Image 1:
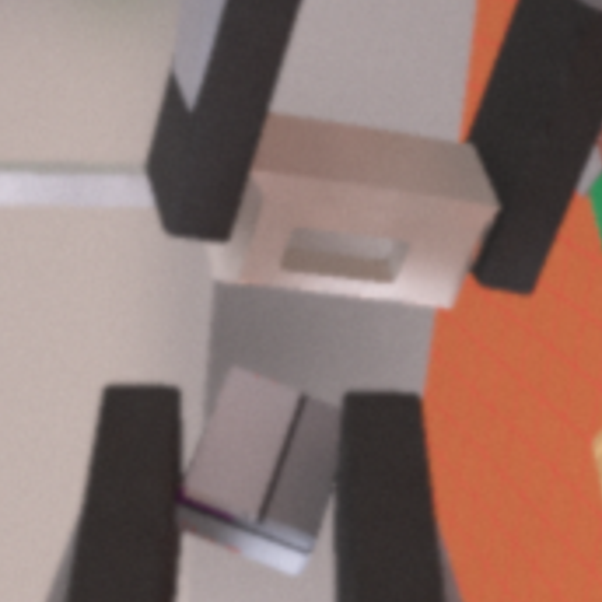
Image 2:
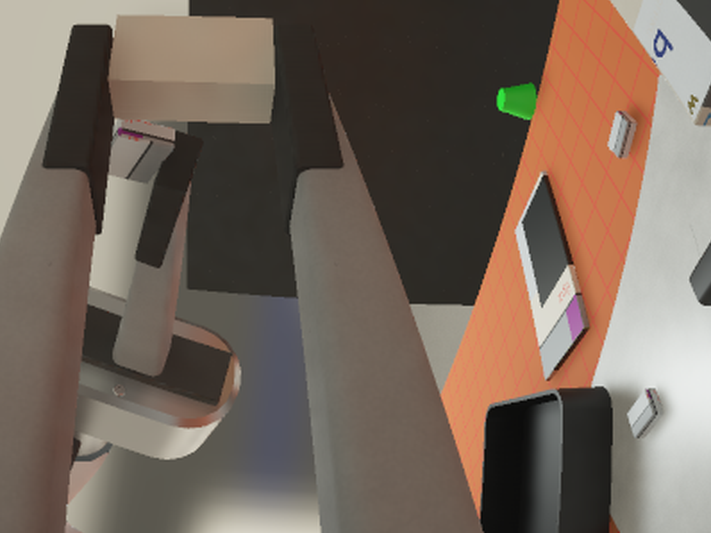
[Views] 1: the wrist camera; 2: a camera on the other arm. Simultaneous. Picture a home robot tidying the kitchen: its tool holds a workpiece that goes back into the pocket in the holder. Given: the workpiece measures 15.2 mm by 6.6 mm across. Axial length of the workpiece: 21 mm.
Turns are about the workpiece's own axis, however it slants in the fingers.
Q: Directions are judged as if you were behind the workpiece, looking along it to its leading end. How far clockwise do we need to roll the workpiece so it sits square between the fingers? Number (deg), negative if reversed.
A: -15

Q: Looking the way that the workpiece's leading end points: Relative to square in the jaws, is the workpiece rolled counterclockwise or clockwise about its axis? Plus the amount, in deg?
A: Clockwise, 15°

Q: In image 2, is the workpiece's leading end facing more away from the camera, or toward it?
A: Toward
